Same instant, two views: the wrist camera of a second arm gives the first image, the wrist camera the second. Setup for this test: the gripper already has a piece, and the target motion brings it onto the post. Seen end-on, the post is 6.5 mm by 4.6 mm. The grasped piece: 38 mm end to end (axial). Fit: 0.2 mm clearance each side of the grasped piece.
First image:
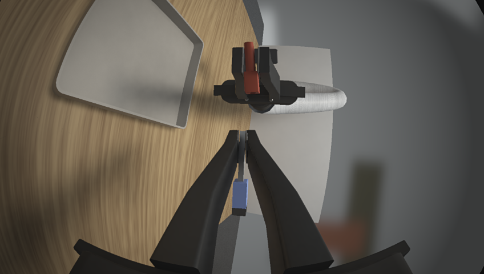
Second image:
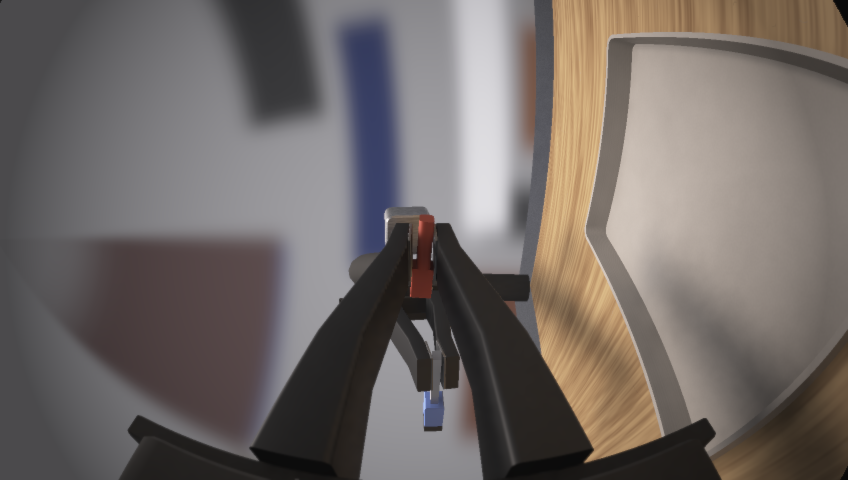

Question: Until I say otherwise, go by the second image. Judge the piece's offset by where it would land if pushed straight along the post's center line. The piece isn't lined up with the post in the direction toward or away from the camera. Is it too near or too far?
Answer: Too far

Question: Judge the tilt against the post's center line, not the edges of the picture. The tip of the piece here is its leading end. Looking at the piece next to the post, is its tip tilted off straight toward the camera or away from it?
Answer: Its tip is tilted off toward the camera.

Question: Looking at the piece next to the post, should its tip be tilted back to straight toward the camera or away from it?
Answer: Its tip should be tilted back away from the camera.

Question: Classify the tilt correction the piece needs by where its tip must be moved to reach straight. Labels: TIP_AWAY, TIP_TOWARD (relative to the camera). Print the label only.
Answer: TIP_AWAY

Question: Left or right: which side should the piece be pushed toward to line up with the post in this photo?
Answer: right

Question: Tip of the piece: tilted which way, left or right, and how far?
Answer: 4° to the left

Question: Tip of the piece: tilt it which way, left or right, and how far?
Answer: 4° to the right

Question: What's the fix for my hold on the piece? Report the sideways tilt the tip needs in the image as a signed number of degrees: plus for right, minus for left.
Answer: 4°
